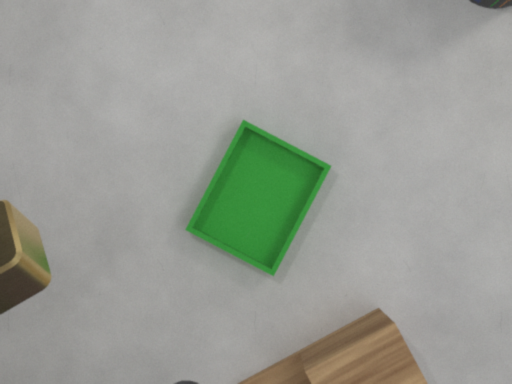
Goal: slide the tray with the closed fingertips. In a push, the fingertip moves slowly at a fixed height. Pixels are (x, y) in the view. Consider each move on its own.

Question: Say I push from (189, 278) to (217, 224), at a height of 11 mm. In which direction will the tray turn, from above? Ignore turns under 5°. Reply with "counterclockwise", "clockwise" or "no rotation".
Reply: clockwise

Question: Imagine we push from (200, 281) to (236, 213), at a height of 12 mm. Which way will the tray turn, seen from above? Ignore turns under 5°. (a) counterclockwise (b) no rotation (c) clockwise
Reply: c

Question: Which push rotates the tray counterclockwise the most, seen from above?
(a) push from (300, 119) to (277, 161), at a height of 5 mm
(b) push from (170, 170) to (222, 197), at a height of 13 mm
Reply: (b)

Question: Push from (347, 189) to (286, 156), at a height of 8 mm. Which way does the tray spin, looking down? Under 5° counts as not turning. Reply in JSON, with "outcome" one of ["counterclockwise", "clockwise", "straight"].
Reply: {"outcome": "counterclockwise"}

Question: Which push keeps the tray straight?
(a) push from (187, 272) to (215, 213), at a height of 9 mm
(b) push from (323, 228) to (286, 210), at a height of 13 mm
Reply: (b)

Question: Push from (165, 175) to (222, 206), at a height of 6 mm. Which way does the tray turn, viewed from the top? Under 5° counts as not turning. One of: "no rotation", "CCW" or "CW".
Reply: CCW
